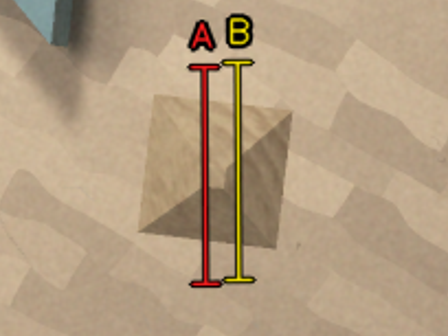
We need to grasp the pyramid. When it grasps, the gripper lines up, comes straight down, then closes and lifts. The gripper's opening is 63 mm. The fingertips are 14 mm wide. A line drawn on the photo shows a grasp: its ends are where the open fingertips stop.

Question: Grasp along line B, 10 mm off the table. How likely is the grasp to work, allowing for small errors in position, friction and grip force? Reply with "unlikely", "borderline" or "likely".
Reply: unlikely
